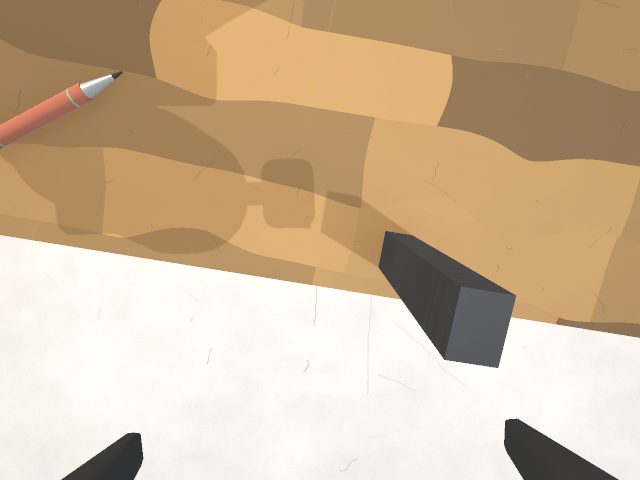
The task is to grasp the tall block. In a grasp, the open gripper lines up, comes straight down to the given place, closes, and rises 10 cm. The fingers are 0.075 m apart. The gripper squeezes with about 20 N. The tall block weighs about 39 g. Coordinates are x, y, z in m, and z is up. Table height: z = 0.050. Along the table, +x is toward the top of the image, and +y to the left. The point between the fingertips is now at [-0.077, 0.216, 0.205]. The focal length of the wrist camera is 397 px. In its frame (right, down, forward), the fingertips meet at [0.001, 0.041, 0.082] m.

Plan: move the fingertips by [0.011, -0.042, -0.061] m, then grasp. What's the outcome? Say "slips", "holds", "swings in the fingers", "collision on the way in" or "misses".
holds

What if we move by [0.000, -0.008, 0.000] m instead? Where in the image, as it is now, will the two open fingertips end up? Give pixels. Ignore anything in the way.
[182, 446] and [543, 433]
